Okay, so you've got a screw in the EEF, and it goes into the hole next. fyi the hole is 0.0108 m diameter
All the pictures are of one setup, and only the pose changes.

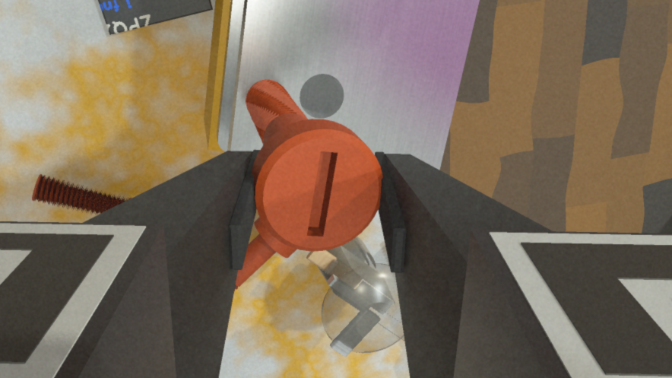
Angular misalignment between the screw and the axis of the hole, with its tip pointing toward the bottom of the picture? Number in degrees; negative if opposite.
0.3

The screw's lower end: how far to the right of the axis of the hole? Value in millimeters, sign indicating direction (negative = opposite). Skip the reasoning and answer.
-13.4
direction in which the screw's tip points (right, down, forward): [-0.21, -0.35, 0.91]
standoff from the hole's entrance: 1.7 mm

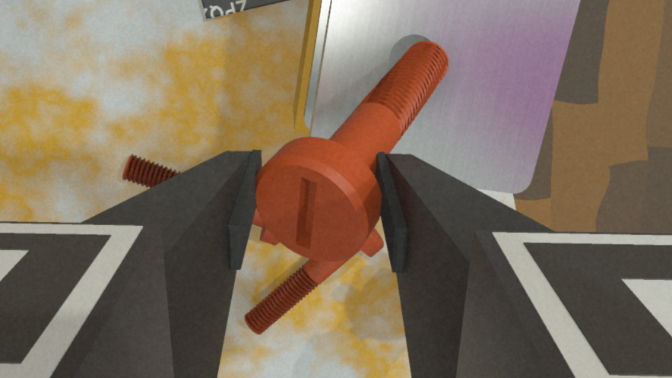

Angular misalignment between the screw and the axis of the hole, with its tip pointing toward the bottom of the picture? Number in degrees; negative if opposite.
-16.4

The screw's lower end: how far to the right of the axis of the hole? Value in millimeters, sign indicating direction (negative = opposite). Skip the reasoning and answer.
2.2
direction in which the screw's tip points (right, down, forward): [0.44, -0.52, 0.73]

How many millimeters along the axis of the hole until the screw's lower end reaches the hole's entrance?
Hard to tell when looking along the axis: probably 3 to 18 mm. A side view would help.

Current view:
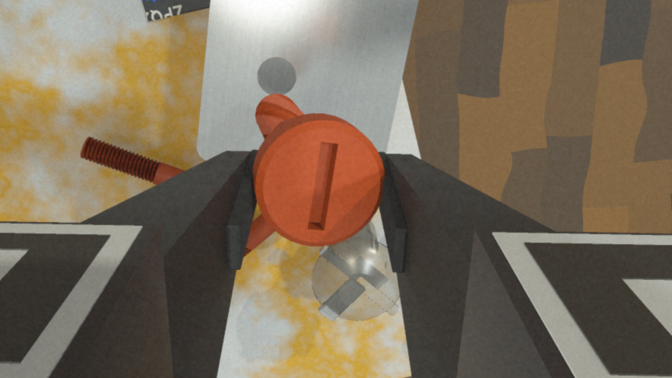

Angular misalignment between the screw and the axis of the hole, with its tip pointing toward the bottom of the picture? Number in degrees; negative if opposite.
4.9

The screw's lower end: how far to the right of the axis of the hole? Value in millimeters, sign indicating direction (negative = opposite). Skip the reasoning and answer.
1.9
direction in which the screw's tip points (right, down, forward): [-0.17, -0.28, 0.94]

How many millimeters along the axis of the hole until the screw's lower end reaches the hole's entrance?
Hard to tell when looking along the axis: probably 27 to 45 mm. A side view would help.
